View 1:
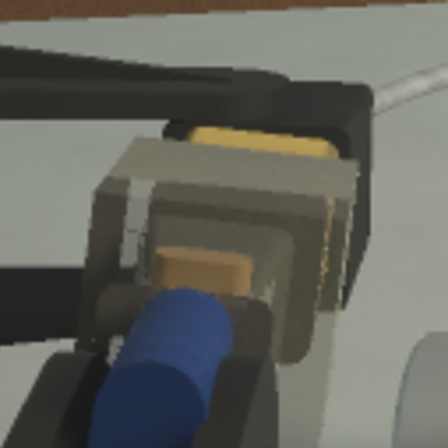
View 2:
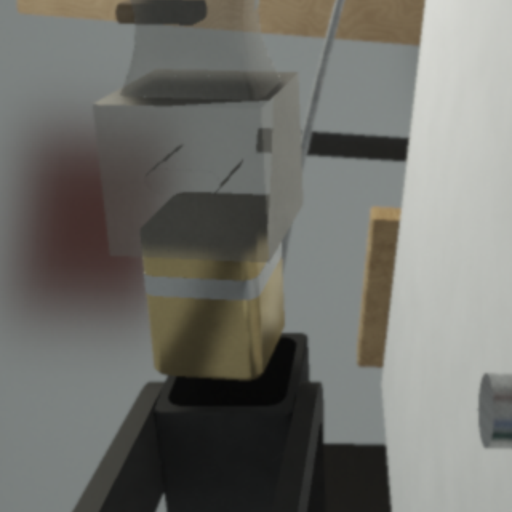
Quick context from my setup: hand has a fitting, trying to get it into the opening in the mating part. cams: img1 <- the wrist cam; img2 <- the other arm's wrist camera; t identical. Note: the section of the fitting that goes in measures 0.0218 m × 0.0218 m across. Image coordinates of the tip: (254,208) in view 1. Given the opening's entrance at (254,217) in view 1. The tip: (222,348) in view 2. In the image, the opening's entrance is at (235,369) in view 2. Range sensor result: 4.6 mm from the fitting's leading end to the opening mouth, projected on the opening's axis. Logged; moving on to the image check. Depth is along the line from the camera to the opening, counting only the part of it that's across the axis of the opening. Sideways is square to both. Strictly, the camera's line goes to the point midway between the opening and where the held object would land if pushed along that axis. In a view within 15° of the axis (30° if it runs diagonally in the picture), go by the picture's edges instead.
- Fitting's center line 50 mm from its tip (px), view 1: (209,324)
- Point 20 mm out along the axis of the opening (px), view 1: (230,257)
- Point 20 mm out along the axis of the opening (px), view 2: (228,283)
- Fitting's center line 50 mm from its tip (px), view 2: (205,109)
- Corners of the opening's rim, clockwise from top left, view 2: (192,336), (298,336), (284,406), (163,406)
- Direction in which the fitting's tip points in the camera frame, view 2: [0.00, 0.95, 0.30]
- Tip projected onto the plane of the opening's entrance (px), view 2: (224,367)
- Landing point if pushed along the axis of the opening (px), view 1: (259,200)
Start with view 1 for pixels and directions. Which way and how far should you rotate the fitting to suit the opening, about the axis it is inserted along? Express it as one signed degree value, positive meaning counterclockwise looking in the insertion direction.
+6°
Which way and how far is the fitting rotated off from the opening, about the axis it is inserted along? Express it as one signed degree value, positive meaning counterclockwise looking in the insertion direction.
-6°
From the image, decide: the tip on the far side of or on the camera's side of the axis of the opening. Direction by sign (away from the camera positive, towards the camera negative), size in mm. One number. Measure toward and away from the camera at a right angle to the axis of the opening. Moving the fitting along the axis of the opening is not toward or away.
-2.4
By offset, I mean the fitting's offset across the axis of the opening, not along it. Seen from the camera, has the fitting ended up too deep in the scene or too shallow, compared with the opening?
Too shallow
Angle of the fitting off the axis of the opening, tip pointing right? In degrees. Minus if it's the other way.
-3
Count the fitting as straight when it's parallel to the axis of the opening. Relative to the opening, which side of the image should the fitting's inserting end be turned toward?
Right
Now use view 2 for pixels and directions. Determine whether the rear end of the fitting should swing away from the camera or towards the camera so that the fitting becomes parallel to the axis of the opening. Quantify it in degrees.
Towards, 3°
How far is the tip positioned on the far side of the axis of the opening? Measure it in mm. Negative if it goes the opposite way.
1.2
